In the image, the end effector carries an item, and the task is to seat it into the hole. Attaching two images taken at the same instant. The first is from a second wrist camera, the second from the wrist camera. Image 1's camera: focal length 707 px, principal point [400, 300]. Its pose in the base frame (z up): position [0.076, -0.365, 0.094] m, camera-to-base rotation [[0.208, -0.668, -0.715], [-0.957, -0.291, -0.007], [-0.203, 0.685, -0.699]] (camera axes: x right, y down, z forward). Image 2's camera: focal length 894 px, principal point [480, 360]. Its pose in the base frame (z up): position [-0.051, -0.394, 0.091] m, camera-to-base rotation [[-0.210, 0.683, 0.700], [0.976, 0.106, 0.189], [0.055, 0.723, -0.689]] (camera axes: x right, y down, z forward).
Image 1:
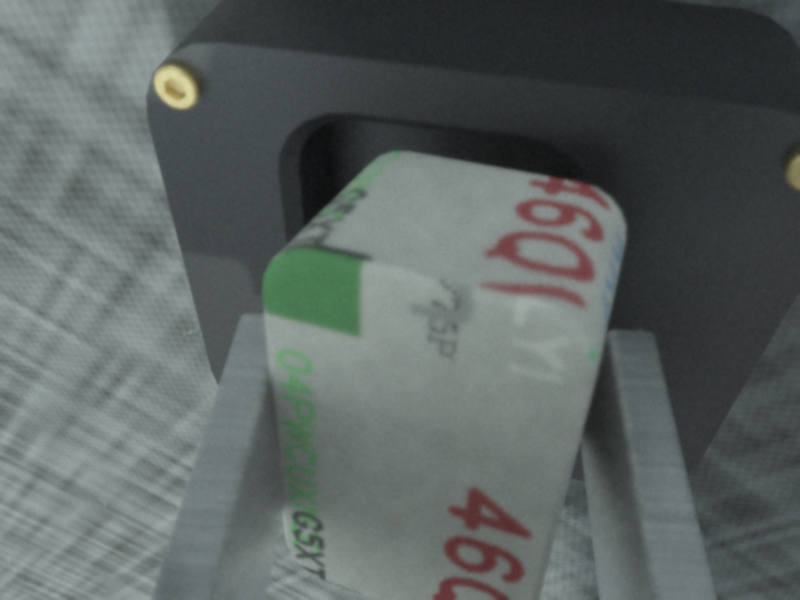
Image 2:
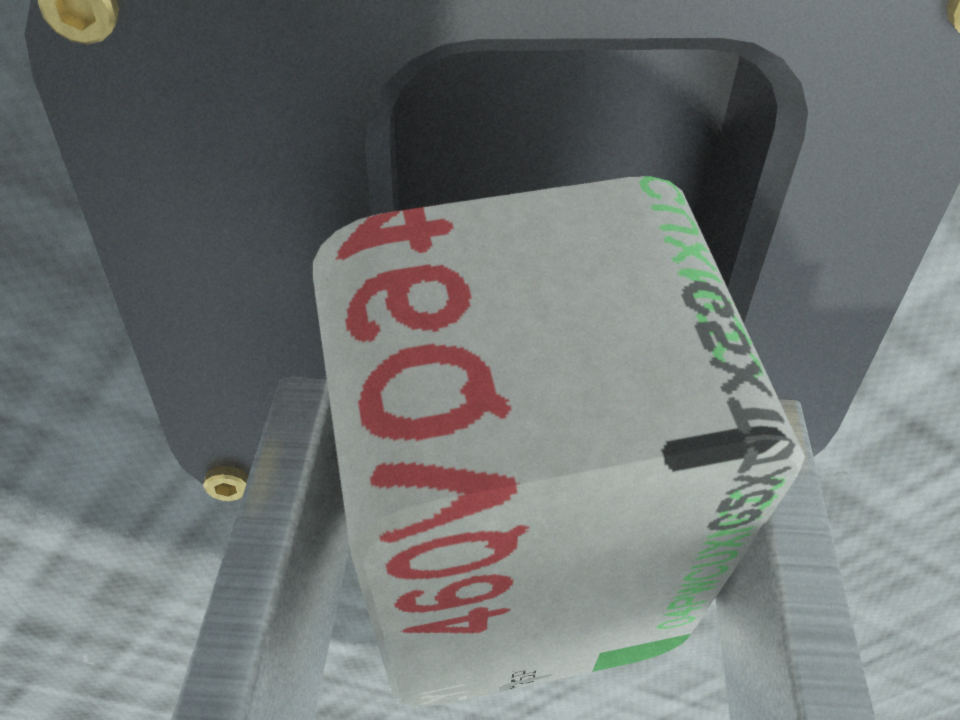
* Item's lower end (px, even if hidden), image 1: [472, 337]
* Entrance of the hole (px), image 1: [423, 301]
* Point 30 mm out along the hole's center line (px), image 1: [373, 491]
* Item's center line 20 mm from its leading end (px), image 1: [422, 444]
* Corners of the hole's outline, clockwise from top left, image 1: [288, 120], [588, 160], [521, 431], [315, 394]
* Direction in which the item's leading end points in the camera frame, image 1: [0.35, -0.53, 0.78]
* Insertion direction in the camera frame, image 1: [0.20, -0.69, 0.70]
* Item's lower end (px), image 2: [497, 364]
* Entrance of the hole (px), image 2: [567, 298]
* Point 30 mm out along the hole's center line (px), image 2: [615, 557]
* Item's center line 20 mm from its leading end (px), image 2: [548, 556]
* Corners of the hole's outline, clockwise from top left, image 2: [383, 63], [805, 60], [686, 449], [407, 458]
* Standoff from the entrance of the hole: 7.0 mm
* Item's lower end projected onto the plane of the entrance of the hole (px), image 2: [492, 314]
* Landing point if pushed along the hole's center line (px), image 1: [479, 299]
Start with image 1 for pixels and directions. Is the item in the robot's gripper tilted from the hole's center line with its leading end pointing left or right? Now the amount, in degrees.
Right, 10°
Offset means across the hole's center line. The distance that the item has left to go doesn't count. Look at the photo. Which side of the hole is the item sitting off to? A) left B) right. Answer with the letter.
B
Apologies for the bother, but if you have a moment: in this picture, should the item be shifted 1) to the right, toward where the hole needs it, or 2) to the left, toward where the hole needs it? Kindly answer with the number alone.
2
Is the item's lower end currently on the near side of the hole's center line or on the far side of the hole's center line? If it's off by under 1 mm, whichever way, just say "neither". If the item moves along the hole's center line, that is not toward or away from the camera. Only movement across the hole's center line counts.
Near side
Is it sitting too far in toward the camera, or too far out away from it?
Too far in toward the camera
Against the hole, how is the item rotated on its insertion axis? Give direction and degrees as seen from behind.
Anticlockwise 2°
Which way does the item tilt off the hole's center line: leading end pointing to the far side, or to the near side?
Far side
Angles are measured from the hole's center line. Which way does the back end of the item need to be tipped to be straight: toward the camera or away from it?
The back end needs to be tipped away from the camera.
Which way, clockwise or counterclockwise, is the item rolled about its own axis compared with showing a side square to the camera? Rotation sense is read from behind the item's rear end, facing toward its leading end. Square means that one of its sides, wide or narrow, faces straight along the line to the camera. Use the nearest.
Counterclockwise
